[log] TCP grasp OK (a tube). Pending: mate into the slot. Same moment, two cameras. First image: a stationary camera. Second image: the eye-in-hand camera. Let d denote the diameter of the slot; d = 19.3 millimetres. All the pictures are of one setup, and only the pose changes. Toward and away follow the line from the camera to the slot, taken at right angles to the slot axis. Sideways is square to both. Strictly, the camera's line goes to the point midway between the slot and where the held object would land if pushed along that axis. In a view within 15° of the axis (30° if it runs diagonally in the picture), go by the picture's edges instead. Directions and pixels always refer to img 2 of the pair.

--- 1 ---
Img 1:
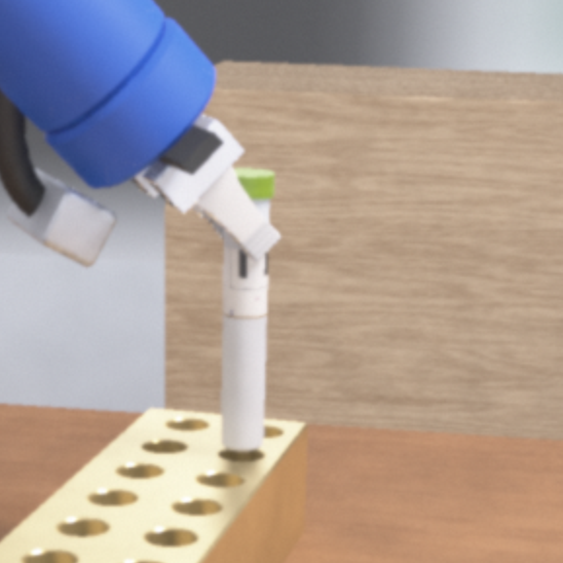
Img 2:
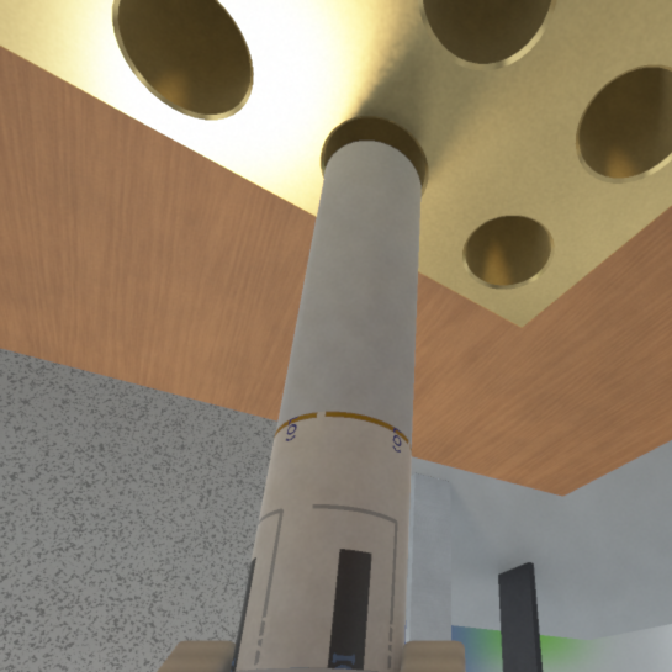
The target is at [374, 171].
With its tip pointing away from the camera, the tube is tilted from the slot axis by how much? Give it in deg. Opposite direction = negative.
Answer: 0

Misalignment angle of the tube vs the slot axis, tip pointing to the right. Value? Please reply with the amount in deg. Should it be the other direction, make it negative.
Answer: 0

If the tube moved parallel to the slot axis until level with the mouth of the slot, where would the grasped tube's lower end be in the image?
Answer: [374, 171]

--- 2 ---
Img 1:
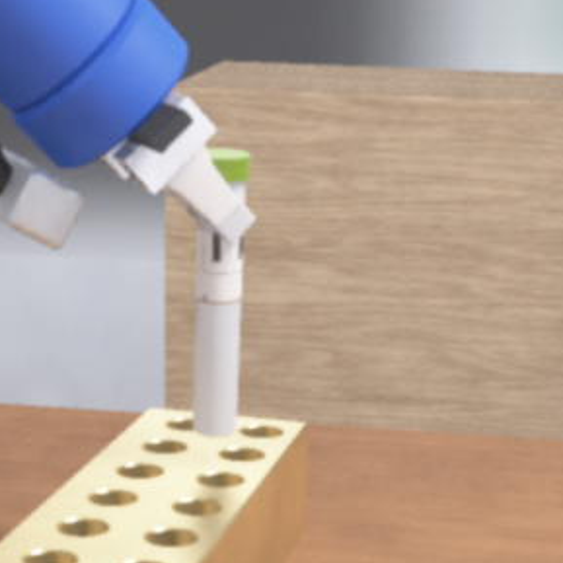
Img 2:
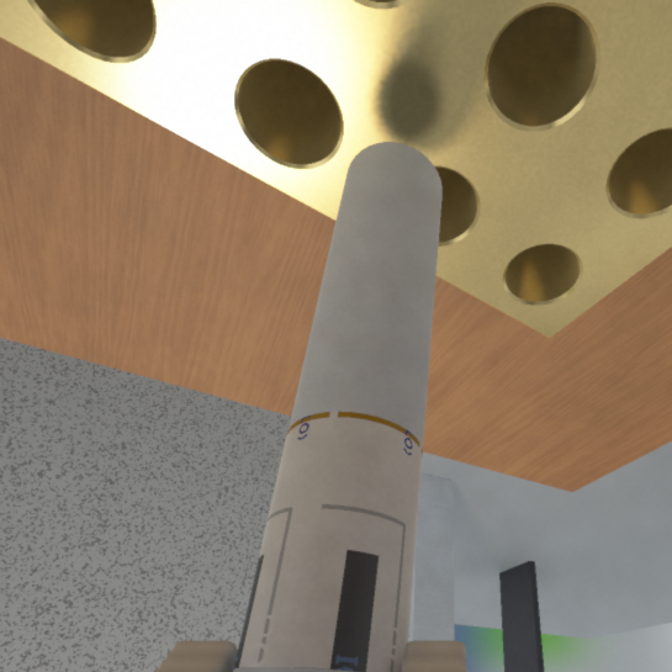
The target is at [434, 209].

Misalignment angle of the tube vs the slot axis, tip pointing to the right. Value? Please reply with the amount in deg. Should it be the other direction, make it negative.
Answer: 3

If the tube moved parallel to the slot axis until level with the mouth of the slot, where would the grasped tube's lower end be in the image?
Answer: [398, 143]

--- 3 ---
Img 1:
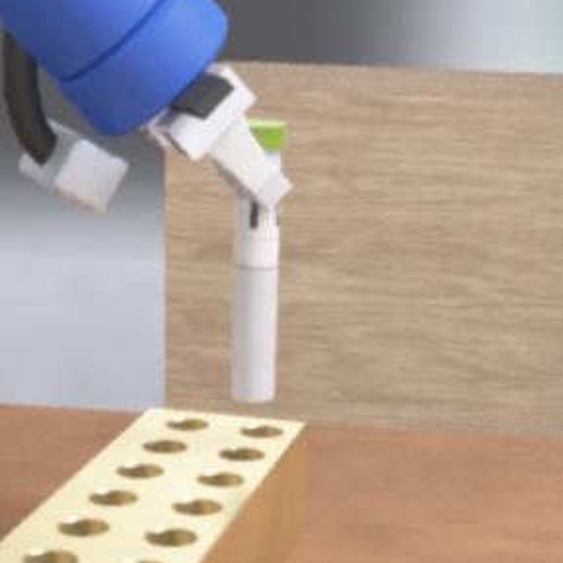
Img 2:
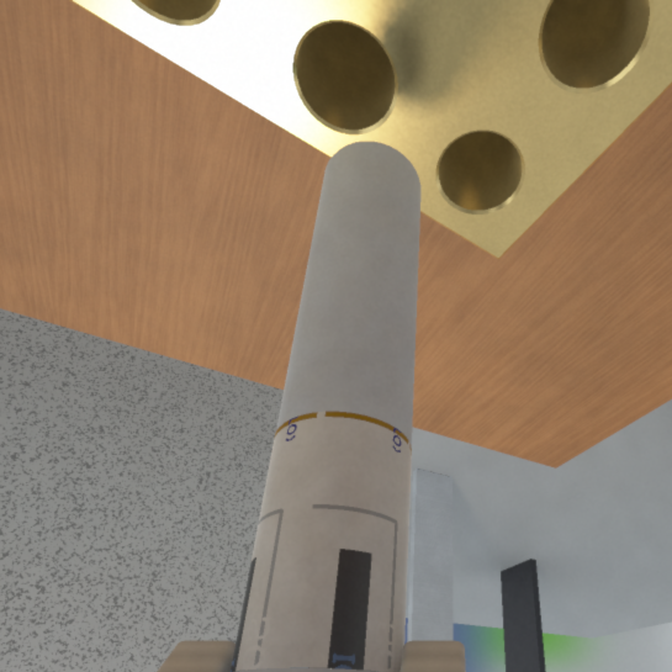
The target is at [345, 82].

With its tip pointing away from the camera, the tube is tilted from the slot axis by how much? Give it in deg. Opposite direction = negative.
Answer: 0

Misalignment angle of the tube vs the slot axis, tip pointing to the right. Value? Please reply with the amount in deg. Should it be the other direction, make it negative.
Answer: 0

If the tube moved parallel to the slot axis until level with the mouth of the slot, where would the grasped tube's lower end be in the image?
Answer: [380, 117]

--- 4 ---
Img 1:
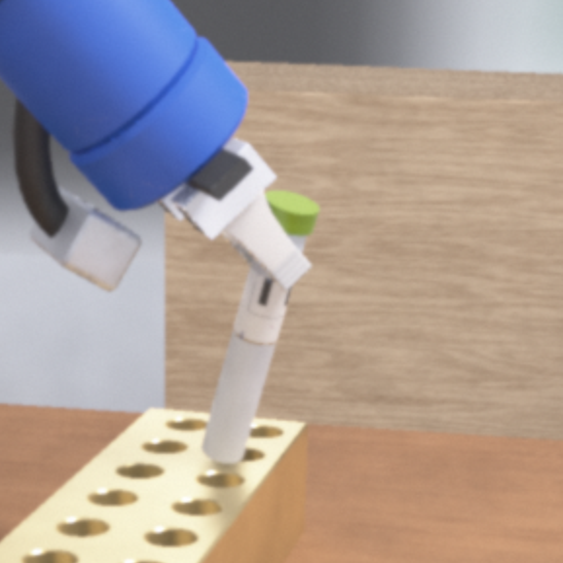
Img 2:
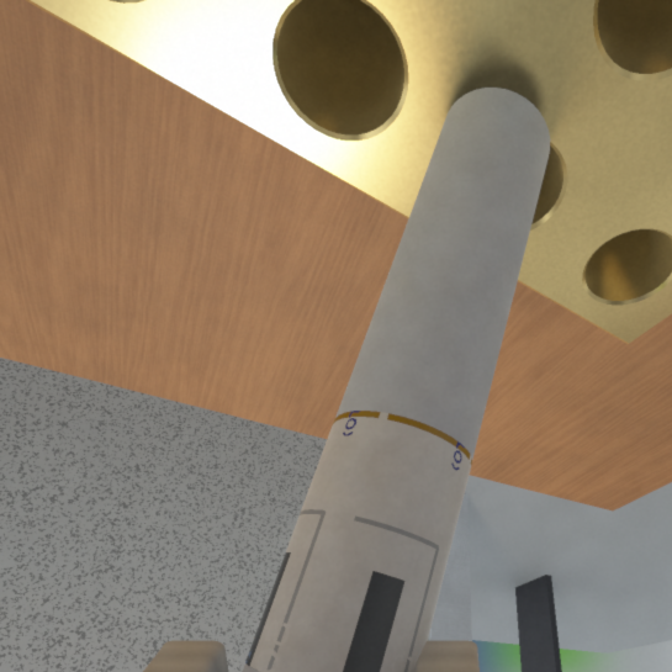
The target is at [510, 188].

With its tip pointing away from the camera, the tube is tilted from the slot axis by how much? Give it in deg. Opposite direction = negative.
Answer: -6

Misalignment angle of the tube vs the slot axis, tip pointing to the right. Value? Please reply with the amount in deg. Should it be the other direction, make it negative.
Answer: 16

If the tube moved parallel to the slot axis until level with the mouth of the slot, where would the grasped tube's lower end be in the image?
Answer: [496, 130]

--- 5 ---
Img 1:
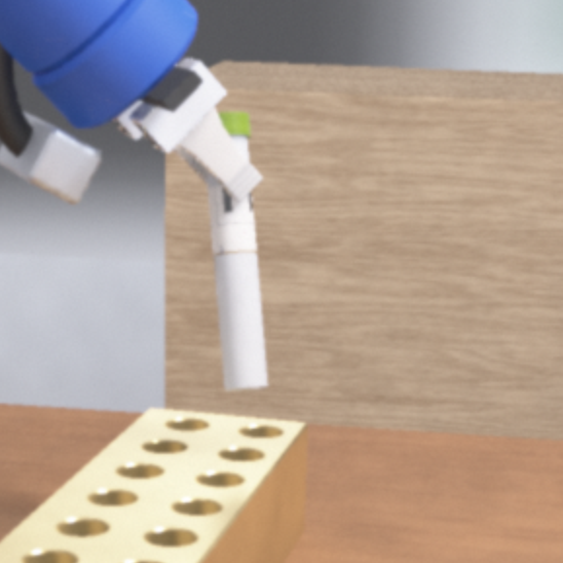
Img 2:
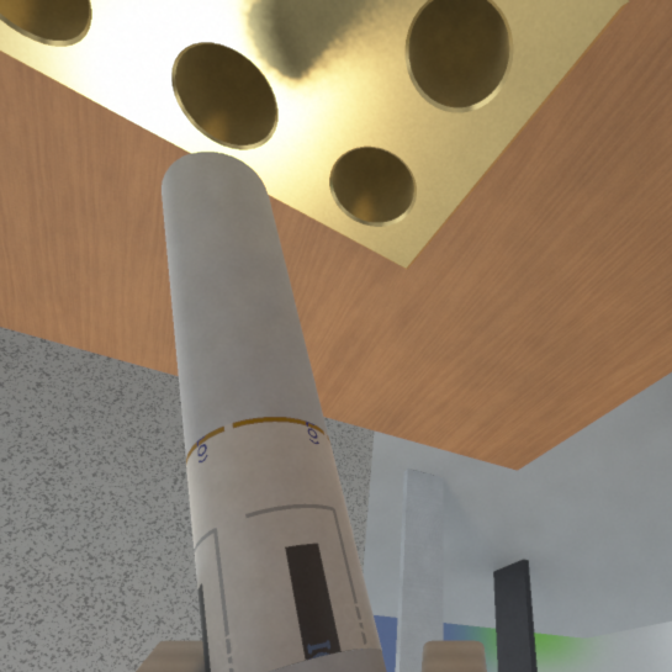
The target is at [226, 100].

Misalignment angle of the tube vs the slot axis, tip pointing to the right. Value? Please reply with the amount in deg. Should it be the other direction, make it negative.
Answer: -15

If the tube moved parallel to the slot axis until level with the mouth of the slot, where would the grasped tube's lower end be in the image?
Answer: [245, 114]
